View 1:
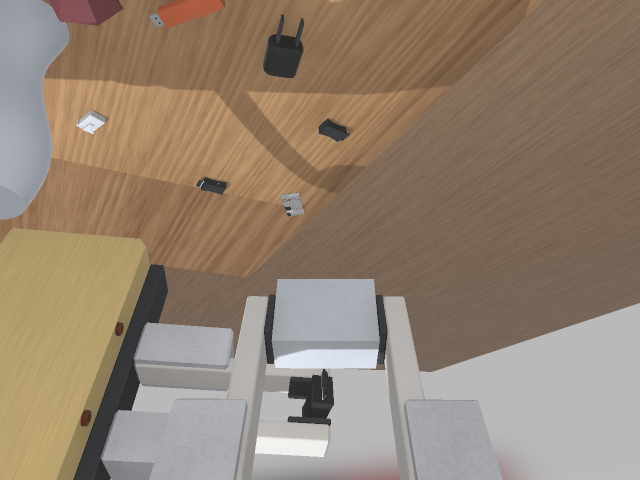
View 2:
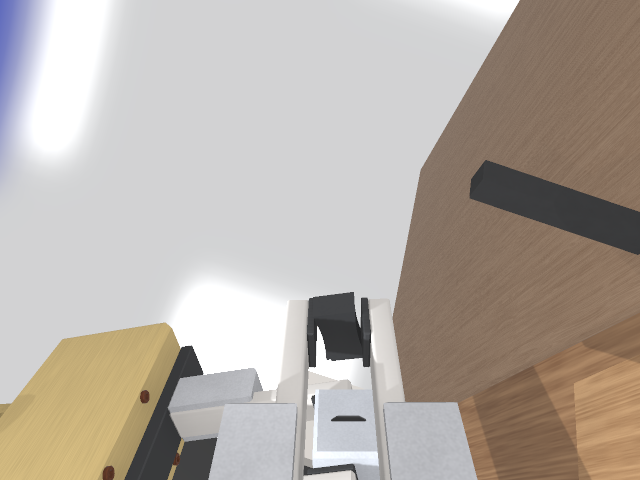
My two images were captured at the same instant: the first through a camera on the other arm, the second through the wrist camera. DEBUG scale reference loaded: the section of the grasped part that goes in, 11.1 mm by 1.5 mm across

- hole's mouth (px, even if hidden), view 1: (325, 337)
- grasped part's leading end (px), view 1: (326, 380)
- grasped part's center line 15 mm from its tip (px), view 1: (317, 405)
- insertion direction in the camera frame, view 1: [-0.01, -0.72, -0.70]
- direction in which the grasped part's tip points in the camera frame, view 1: [0.22, -0.80, -0.55]
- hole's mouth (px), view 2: (348, 418)
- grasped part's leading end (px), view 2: (348, 357)
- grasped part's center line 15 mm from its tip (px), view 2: (340, 327)
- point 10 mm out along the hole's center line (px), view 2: (348, 397)
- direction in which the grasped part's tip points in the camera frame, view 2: [0.20, 0.75, 0.63]
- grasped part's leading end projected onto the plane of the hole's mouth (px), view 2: (348, 417)
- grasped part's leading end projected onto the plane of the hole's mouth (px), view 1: (326, 337)
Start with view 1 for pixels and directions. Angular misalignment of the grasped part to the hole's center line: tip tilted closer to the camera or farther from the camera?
farther
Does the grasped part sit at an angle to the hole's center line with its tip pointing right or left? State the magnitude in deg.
13° right
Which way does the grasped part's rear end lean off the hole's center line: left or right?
left
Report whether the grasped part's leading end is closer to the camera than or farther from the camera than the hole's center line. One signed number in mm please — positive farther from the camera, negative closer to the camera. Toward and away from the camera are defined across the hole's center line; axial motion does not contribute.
0.0
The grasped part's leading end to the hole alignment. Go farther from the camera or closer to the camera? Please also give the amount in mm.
0.0 mm
